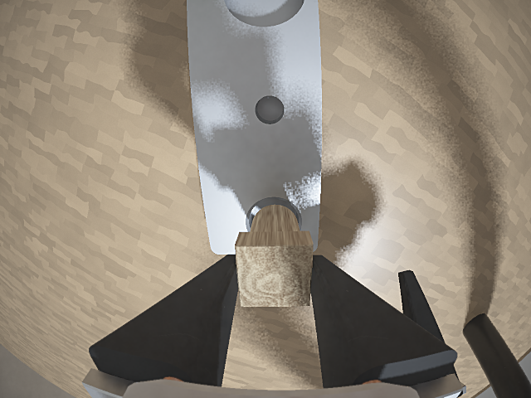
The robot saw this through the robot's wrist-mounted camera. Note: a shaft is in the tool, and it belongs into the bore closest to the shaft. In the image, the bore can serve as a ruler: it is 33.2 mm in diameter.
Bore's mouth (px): (273, 223)
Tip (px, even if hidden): (275, 225)
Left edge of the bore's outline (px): (248, 223)
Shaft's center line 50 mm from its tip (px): (274, 263)
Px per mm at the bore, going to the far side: 1.3
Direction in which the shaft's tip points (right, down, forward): [0.04, -0.26, 0.96]
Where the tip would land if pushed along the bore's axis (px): (275, 223)
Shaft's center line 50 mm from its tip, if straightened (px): (274, 275)
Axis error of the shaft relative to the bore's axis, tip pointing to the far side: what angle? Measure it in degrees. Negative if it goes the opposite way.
8
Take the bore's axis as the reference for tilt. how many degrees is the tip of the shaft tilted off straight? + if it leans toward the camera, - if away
-8°
